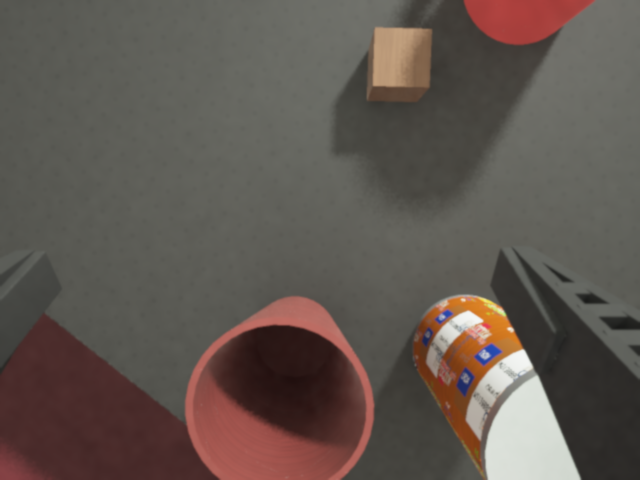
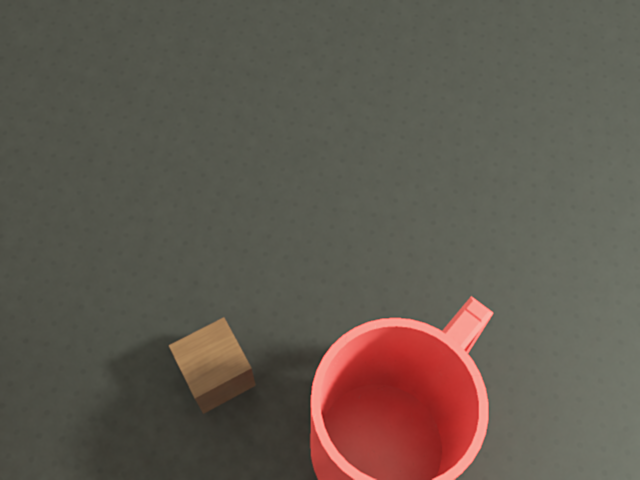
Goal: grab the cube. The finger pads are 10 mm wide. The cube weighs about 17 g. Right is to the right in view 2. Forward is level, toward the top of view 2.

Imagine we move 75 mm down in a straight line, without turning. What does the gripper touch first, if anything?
Nothing
